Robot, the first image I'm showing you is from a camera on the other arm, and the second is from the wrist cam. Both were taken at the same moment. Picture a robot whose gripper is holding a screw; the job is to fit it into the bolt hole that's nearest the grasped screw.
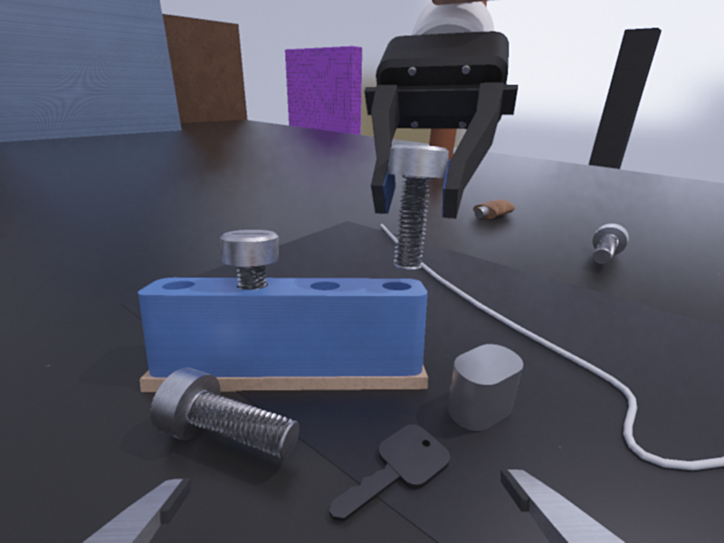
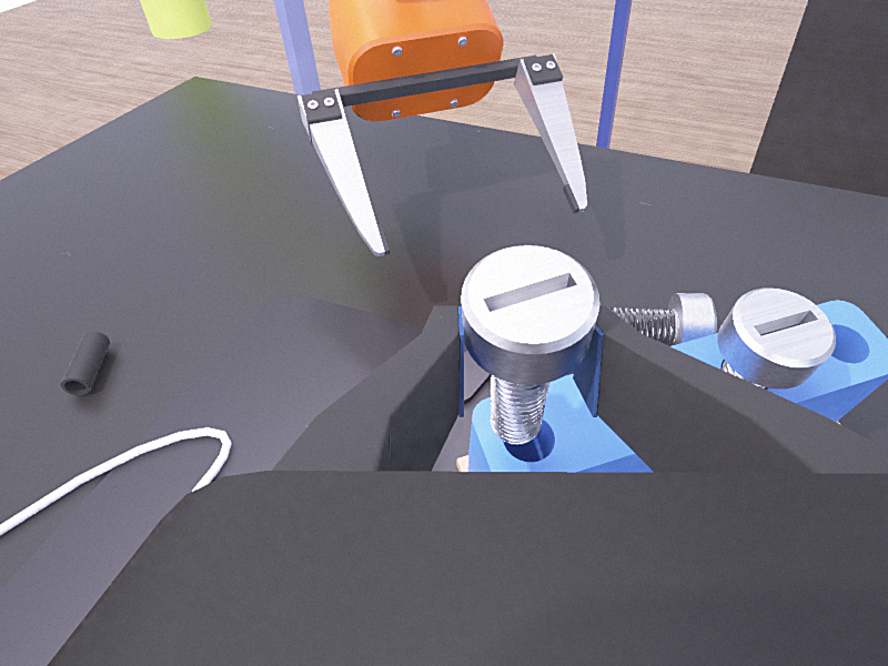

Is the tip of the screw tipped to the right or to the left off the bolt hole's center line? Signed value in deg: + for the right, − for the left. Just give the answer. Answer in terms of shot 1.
-3
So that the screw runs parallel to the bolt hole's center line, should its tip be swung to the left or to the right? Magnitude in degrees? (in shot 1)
right, 3°
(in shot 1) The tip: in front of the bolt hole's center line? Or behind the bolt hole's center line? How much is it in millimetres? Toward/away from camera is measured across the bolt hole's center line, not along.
in front, 0.5 mm
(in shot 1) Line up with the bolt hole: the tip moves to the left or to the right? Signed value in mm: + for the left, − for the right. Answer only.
5.5
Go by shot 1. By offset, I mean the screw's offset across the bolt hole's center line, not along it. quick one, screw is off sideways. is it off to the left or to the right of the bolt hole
to the right
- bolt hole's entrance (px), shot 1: (396, 286)
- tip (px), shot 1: (407, 266)
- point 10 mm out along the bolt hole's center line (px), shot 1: (397, 269)
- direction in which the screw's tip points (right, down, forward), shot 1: [-0.07, 0.96, 0.26]
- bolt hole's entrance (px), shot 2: (528, 437)
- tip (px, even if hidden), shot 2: (515, 421)
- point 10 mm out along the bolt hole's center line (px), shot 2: (532, 423)
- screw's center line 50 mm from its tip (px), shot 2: (526, 328)
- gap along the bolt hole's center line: 12.0 mm
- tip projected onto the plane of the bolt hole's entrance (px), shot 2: (511, 438)
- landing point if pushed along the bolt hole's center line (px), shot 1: (406, 286)
